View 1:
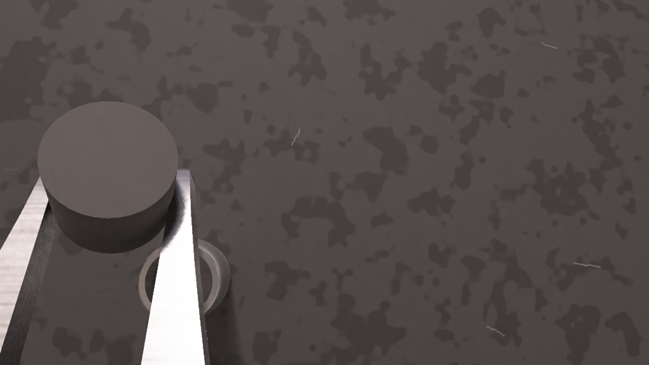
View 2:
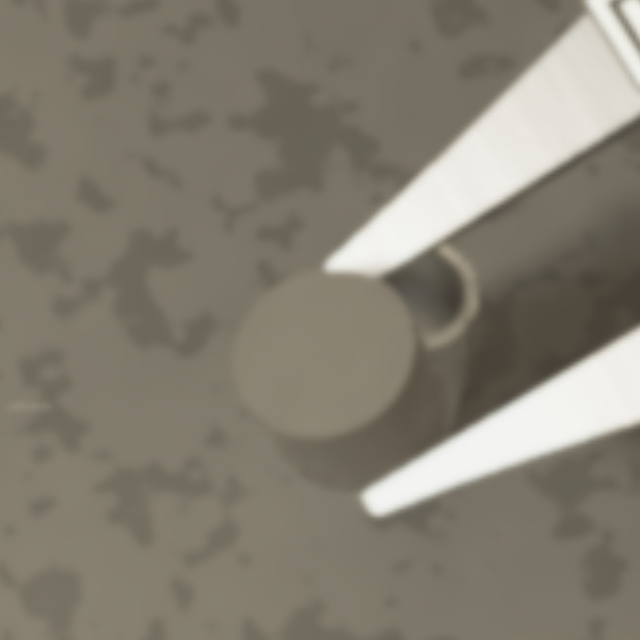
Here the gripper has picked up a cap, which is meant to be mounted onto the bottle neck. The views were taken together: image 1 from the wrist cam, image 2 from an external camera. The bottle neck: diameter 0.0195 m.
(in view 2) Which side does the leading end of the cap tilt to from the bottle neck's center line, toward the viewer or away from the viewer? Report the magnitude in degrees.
6° away
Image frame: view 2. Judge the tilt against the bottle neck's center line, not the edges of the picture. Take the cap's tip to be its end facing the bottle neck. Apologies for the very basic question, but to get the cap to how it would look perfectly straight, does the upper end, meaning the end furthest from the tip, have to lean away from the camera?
Yes
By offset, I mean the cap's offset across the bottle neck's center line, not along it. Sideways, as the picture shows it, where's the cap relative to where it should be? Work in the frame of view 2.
Too far left
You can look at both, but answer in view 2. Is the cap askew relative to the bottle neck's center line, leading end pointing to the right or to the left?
right
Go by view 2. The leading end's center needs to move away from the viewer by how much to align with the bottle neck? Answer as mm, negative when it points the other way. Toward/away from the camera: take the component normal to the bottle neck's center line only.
24
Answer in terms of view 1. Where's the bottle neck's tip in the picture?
[179, 282]
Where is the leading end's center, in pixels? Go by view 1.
[114, 200]
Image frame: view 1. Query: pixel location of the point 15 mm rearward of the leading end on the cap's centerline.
[112, 172]
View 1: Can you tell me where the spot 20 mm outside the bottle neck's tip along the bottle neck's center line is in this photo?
[169, 286]
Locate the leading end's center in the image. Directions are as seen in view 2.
[360, 411]
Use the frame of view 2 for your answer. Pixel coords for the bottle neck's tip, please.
[414, 290]
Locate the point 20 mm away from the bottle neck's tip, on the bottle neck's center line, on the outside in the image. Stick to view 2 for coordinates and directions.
[430, 227]
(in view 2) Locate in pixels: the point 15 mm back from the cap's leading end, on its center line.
[335, 372]
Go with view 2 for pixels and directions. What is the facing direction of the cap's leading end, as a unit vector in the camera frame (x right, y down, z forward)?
[0.33, 0.35, 0.88]
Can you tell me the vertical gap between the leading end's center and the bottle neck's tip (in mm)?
4
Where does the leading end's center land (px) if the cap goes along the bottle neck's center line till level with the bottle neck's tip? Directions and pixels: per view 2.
[357, 423]
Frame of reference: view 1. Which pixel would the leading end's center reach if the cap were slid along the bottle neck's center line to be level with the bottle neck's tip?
[118, 202]
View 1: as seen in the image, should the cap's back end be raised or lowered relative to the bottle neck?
it should be lowered.
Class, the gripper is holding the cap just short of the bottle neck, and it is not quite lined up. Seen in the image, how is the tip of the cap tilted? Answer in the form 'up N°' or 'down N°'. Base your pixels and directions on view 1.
down 17°
